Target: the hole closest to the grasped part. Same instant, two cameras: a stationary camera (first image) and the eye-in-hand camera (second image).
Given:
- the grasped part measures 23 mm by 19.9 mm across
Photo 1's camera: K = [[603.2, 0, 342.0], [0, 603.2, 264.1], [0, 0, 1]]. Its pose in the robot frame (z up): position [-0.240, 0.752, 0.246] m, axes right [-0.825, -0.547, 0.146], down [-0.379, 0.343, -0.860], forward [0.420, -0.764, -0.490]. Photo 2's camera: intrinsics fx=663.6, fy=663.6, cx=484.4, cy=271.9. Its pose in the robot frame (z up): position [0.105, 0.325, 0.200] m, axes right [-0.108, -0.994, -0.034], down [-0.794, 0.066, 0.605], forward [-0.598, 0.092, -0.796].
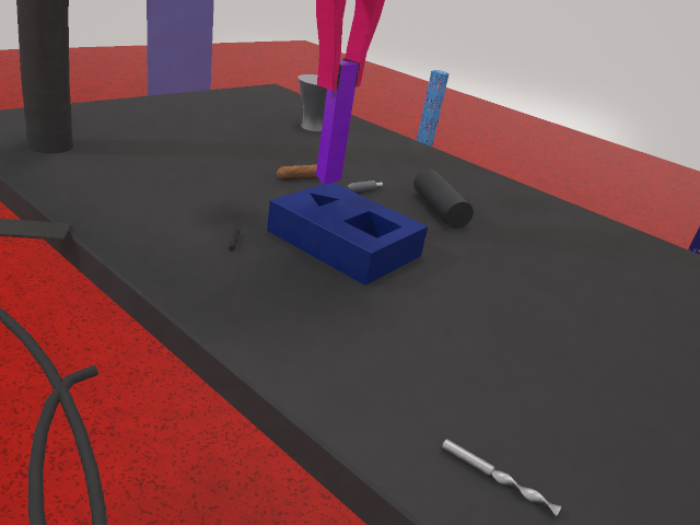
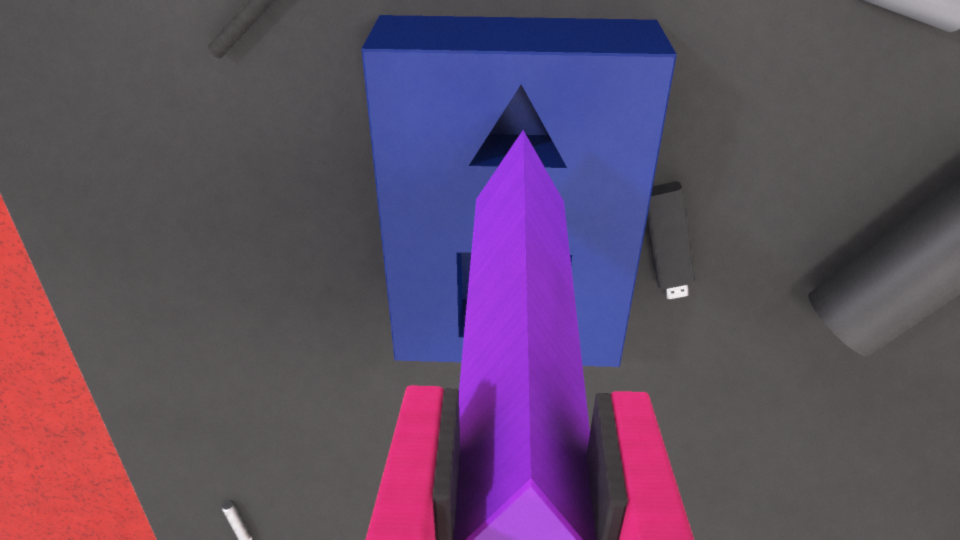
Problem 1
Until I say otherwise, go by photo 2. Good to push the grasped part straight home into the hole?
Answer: Yes. It's lined up and straight, so guide it straight in.
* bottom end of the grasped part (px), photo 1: (326, 180)
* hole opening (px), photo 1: (322, 199)
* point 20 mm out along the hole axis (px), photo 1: (325, 178)
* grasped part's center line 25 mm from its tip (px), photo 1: (330, 153)
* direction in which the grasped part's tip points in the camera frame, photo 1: [-0.14, 0.86, 0.49]
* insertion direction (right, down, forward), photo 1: [-0.15, 0.86, 0.49]
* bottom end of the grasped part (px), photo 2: (520, 176)
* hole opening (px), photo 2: (518, 140)
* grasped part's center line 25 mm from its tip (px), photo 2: (521, 230)
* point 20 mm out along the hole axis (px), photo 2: (519, 175)
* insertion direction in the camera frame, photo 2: [0.03, -0.60, 0.80]
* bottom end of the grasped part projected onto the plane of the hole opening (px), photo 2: (520, 143)
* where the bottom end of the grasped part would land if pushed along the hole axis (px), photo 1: (324, 199)
